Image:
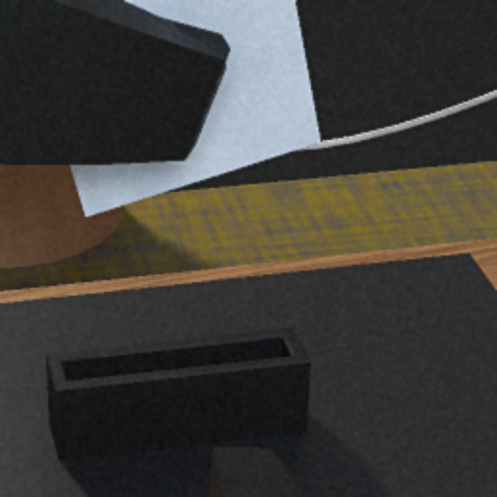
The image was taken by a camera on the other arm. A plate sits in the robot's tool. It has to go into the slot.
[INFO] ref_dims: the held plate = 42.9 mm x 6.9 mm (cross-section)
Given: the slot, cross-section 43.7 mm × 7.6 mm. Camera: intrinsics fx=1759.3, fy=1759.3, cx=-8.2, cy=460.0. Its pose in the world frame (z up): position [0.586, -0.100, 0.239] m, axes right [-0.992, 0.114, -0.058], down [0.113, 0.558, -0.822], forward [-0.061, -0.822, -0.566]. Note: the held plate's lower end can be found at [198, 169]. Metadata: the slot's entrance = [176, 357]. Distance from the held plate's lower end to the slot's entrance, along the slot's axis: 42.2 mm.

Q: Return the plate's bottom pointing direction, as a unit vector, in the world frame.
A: [-0.24, -0.15, -0.96]
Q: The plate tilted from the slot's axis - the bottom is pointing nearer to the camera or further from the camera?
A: Further
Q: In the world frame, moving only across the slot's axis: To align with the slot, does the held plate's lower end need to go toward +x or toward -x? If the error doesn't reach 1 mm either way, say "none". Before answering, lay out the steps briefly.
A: Move to the right ≈ -3.8 mm, along [-0.98, 0.21, 0.00]
Move further from the camera ≈ 5.5 mm, along [-0.21, -0.98, 0.00]
x: -3.8 × -0.98 + 5.5 × -0.21 = 2.6 mm
=> +x
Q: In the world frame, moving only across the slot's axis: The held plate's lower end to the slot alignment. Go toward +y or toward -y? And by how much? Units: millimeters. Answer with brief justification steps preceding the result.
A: Move to the right ≈ -3.8 mm, along [-0.98, 0.21, 0.00]
Move further from the camera ≈ 5.5 mm, along [-0.21, -0.98, 0.00]
y: -3.8 × 0.21 + 5.5 × -0.98 = -6.2 mm
=> -y, 6.2 mm
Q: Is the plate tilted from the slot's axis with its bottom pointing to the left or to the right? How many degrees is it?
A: Right, 12°
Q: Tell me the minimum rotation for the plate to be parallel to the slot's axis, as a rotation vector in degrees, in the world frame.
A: [9, -14, 0]
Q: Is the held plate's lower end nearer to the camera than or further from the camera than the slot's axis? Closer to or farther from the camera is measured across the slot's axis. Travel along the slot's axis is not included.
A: Nearer
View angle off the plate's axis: 54°
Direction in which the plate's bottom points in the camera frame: [0.27, 0.68, 0.68]
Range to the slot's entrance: 34.3 cm
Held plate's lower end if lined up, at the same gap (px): [176, 156]
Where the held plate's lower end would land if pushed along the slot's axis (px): [196, 371]
